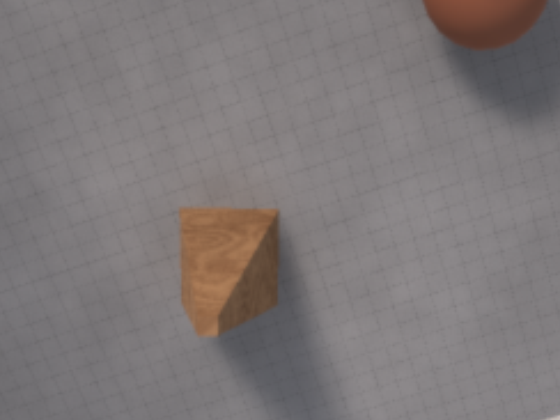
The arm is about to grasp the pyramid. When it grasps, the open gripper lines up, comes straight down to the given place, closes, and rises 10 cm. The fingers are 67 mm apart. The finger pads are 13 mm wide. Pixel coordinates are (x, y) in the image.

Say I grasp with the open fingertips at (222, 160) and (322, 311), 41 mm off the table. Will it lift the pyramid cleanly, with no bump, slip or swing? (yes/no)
no
